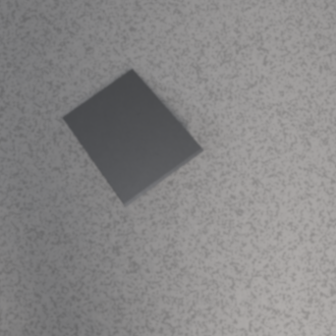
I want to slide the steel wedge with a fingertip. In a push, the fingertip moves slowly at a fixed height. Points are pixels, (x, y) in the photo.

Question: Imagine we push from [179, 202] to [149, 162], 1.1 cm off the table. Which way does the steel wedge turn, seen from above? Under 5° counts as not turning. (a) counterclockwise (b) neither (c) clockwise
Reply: b
